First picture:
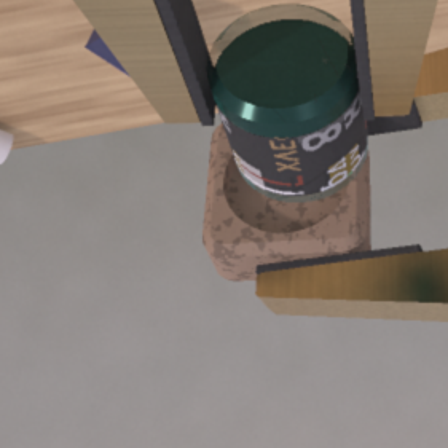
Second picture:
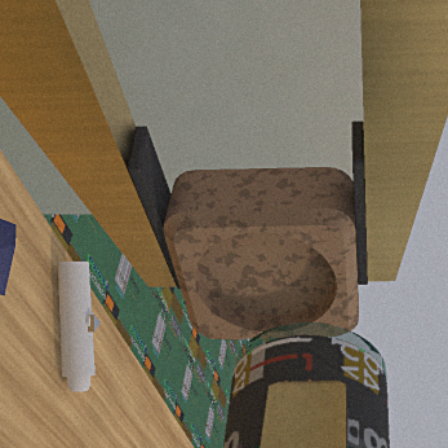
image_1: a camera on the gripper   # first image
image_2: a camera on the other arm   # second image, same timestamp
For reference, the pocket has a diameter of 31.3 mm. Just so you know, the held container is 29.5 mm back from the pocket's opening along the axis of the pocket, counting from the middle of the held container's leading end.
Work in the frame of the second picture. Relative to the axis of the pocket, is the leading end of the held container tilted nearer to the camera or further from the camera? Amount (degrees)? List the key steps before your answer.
If it were straight, the held container would be seen about 52° from end-on
It's seen about 51° from end-on
Its tail end leans 52 - 51 = 1° nearer to the camera, so its leading end points further from the camera
So: Further, 1°

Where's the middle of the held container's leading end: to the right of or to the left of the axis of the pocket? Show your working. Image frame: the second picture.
Leading end at (311, 365), pocket at (266, 285)
Gap along the axis ≈ 29.5 mm
Pushed straight in, it lands at (315, 256)
Its miss has a component of 47.0 px to the right
Scale that way ≈ 4.64 px/mm
Offset = 47.0 / 4.64 = 10.1 mm
So: Right

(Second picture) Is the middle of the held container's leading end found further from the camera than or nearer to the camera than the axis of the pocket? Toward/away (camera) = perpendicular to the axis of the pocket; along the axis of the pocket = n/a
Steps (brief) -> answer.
The second picture: leading end at (311, 365), pocket at (266, 285)
The first picture: leading end at (302, 149), pocket at (286, 176)
Let g be the gap along the axis, d the offset away from the second picture's camera, and s the offset to the right in the second picture
s ≈ 10.1 mm
In the second picture it looks 14.0 mm out along the axis: 0.72 g + 0.69 d - 0.03 s = 14.0
In the first picture it looks 4.9 mm across the axis (right is positive): -0.91 d - 0.41 s = 4.9
Solving: g = 29.4 mm, d = -9.9 mm
So: Nearer
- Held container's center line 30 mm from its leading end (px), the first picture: (283, 62)
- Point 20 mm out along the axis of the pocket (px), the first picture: (273, 131)
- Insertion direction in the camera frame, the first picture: [0.01, 0.51, 0.86]
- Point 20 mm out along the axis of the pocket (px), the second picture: (259, 356)
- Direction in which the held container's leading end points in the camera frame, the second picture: [-0.02, -0.76, 0.65]
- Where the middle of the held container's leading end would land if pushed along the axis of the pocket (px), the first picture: (320, 216)
